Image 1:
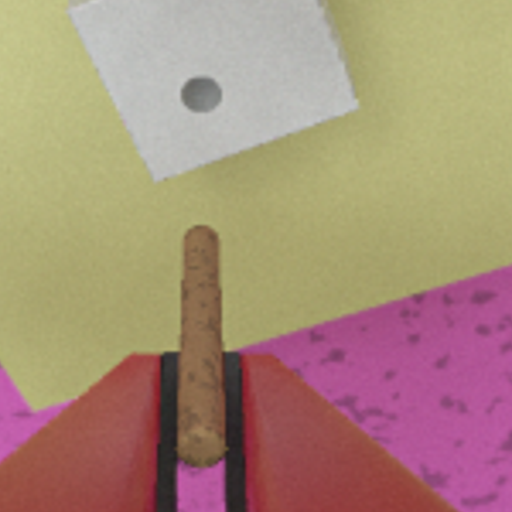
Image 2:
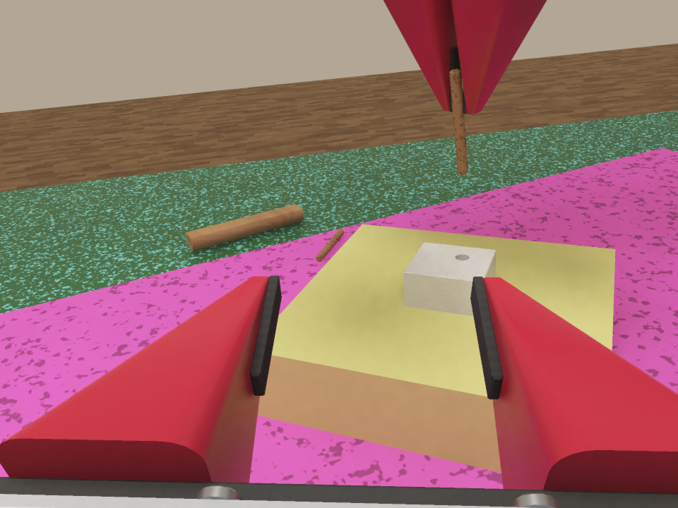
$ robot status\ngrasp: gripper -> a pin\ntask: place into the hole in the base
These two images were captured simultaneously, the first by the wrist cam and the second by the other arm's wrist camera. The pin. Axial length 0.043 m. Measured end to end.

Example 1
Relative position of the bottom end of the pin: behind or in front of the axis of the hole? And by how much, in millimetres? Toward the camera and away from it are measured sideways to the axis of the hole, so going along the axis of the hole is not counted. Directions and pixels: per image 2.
In front, 0.7 mm
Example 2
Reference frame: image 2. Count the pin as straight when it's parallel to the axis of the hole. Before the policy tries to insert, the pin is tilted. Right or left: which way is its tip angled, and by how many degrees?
Right, 4.9 degrees
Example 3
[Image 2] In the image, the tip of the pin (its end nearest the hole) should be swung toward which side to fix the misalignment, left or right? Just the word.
left
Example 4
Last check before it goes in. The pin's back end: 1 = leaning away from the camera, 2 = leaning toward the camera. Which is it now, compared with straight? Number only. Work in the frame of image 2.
2
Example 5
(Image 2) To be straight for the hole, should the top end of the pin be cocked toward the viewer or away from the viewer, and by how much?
Away from the viewer, 7.0°
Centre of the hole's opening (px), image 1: (201, 94)
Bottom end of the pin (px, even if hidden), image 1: (201, 239)
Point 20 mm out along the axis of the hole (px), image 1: (201, 164)
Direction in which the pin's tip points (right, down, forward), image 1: [0.05, -0.49, 0.87]
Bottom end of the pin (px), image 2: (462, 173)
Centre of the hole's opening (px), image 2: (462, 257)
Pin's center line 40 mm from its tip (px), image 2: (455, 77)
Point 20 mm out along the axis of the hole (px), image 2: (463, 215)
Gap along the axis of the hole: 38.9 mm
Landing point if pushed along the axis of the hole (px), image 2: (461, 258)
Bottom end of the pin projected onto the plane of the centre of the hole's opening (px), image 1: (201, 89)
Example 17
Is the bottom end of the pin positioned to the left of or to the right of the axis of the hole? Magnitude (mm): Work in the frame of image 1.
0.0 mm
